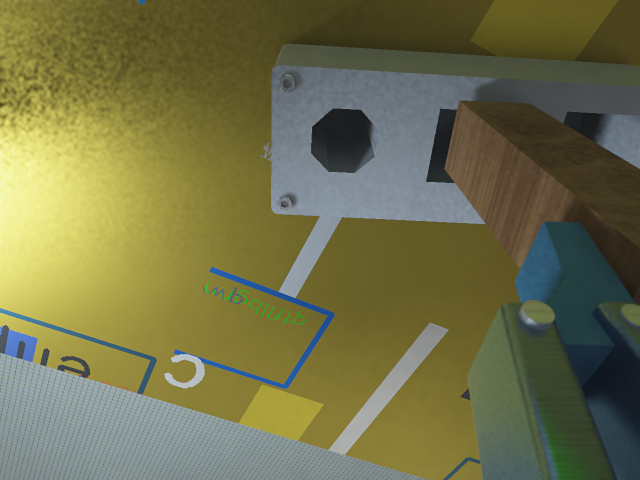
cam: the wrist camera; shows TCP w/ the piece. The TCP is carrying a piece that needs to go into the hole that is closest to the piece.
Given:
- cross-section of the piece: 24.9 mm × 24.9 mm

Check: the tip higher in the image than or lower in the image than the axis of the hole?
higher
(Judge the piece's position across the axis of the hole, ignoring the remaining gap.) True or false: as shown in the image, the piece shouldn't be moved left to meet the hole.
False
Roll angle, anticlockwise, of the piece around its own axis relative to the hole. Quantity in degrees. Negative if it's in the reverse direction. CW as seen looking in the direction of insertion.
0
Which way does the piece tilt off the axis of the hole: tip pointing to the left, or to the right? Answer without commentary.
left
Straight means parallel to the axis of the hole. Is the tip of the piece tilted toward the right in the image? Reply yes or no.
no
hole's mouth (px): (470, 148)
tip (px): (485, 137)
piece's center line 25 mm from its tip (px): (515, 164)
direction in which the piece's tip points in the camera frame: [-0.06, -0.52, 0.85]
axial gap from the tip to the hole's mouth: 4.5 mm
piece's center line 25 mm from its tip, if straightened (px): (511, 163)
